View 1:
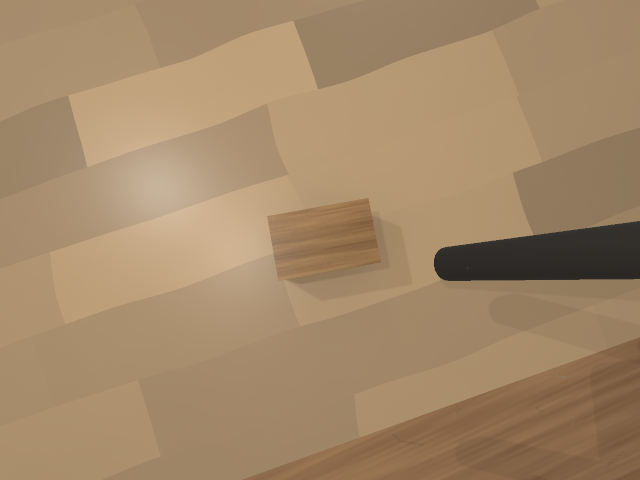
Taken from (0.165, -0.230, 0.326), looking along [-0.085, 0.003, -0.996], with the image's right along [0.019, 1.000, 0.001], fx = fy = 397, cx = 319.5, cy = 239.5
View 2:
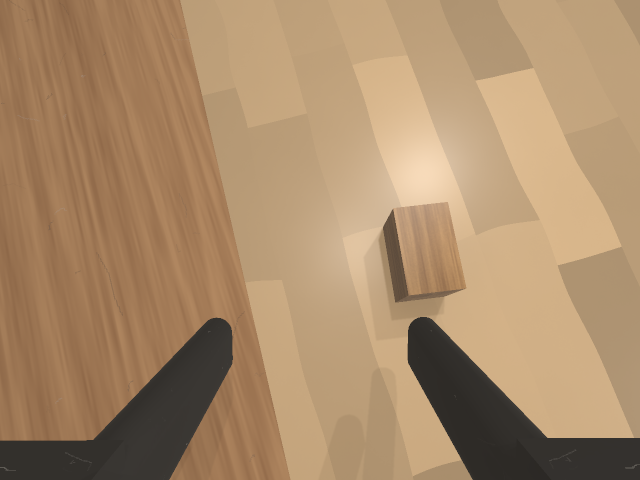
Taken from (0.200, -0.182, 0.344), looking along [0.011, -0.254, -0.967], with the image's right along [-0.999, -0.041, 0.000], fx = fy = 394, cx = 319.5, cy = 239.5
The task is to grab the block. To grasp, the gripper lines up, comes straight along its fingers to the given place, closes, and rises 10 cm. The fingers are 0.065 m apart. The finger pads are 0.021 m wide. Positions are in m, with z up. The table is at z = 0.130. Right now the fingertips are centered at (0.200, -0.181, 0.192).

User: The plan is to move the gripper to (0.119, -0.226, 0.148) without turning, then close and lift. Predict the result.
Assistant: A finger hits the block on the way in.

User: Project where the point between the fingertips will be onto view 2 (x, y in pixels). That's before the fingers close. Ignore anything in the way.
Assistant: (482, 259)

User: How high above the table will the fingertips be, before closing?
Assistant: 0.018 m

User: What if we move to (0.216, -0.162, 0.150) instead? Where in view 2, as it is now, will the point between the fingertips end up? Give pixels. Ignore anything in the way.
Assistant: (285, 386)
